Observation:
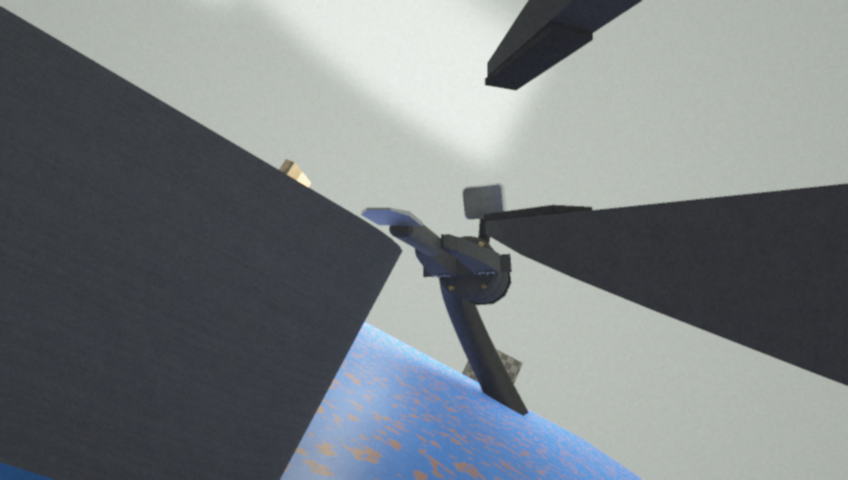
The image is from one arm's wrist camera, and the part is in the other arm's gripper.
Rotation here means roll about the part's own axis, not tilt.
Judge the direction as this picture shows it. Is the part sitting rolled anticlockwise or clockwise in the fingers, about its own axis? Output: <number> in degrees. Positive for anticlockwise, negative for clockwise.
-7
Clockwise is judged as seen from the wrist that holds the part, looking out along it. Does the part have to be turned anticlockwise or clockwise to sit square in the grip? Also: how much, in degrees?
7 degrees clockwise
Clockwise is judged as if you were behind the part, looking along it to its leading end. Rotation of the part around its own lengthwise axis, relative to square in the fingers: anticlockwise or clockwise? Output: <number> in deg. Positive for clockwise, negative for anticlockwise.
-7
